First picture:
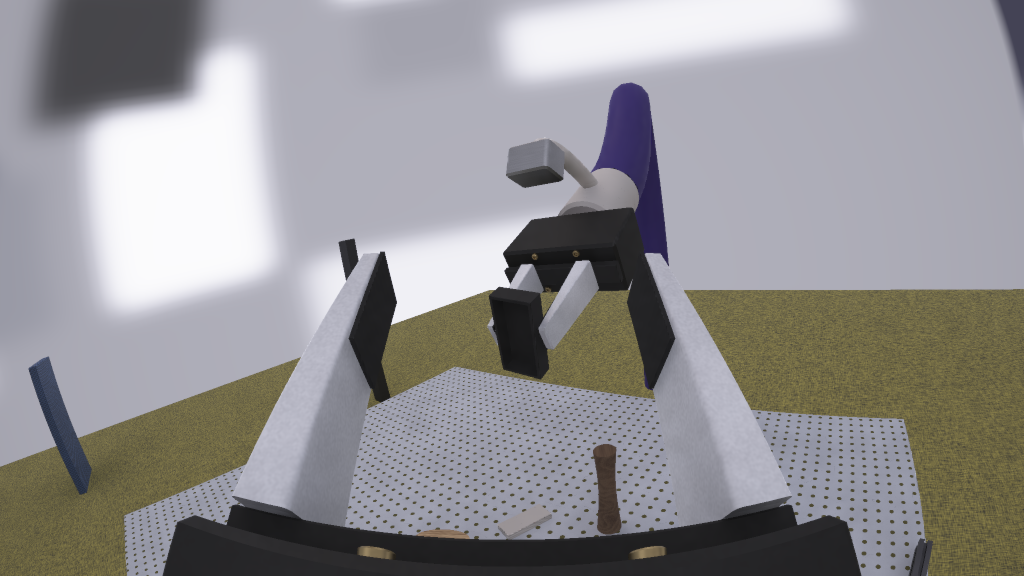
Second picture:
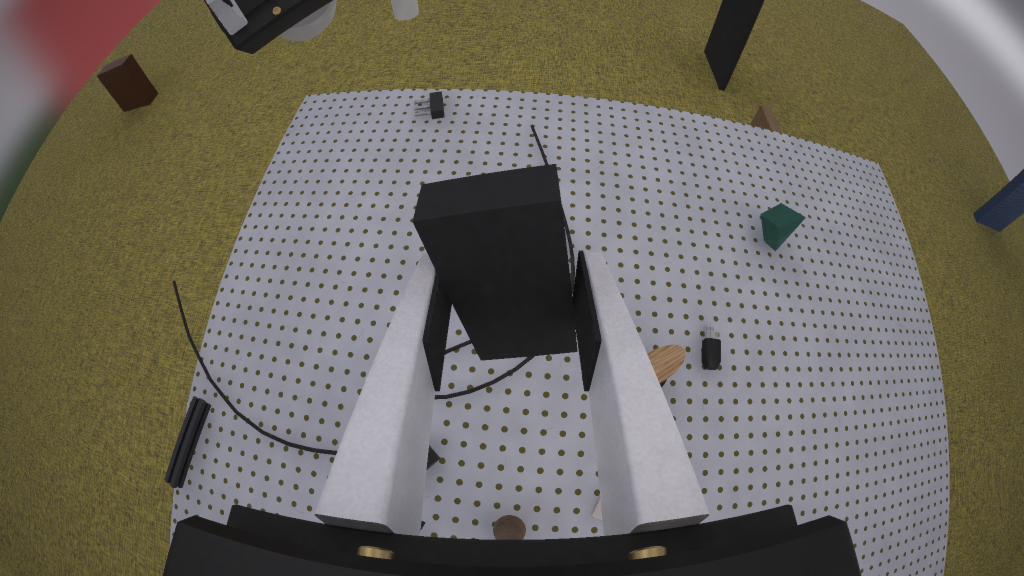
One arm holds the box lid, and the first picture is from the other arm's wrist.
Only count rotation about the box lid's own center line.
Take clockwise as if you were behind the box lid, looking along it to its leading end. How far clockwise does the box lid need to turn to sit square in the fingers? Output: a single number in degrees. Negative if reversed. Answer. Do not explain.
10

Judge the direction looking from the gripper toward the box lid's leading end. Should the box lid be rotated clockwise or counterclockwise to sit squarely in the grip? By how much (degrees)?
10° clockwise
